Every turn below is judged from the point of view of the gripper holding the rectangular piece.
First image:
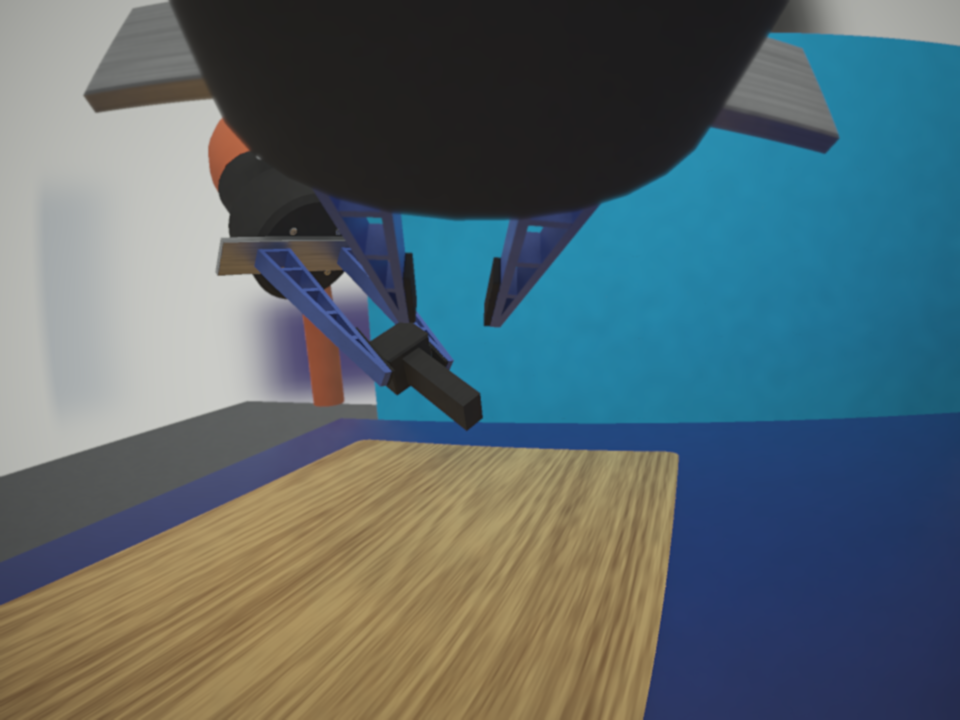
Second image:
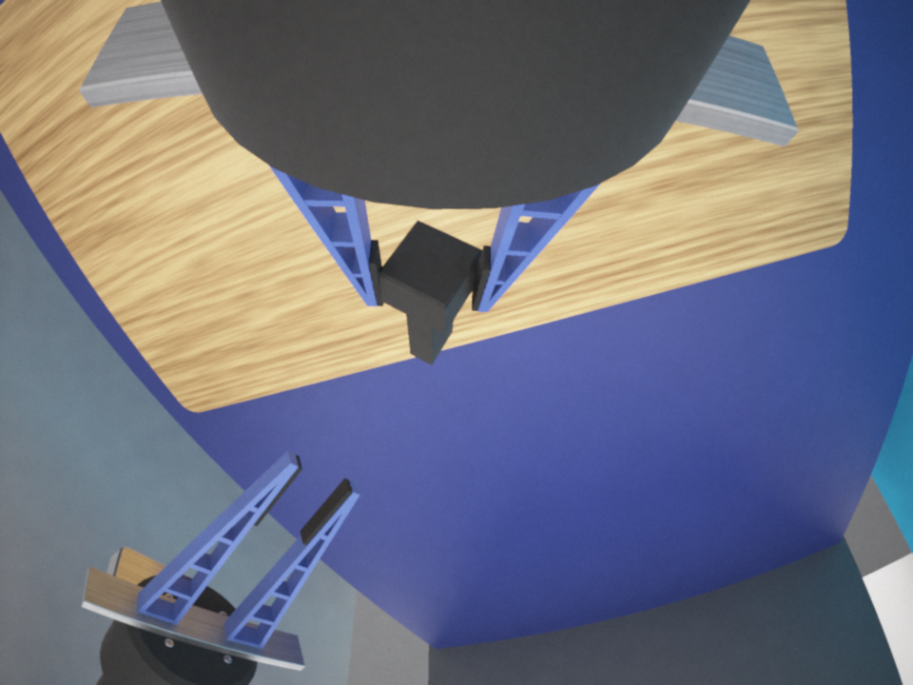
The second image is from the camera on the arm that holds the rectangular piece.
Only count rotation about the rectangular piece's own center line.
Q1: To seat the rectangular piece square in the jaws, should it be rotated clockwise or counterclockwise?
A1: counterclockwise

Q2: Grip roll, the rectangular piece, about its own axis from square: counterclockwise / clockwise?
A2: clockwise
